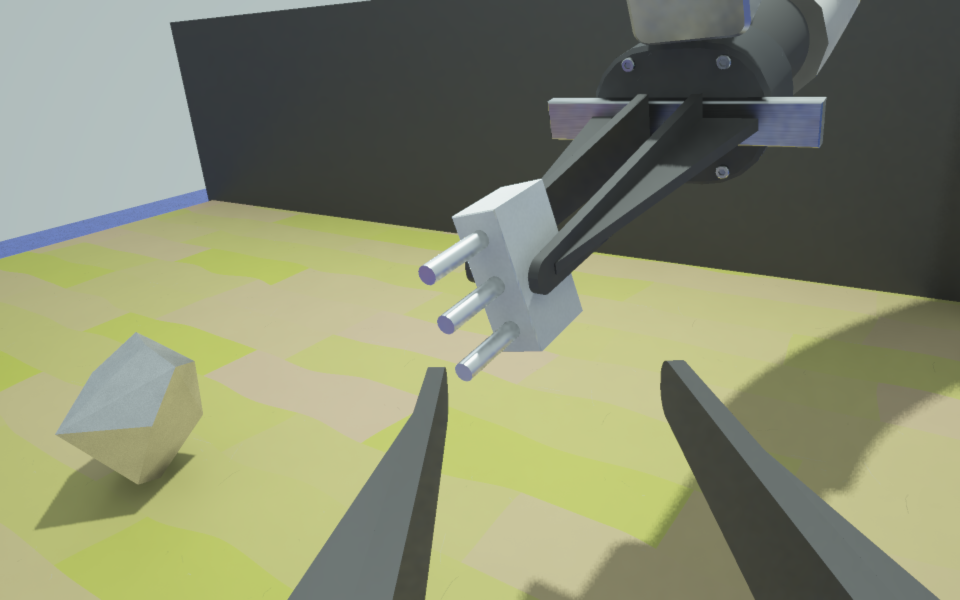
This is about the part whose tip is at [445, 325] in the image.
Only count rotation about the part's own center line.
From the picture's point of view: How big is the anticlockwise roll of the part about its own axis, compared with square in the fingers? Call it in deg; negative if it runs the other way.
14

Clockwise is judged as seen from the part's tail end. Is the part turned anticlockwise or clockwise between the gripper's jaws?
clockwise

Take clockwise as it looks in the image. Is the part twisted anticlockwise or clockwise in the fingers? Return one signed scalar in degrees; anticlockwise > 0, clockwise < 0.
14

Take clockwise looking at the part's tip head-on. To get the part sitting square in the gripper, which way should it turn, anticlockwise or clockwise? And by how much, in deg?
14 degrees clockwise
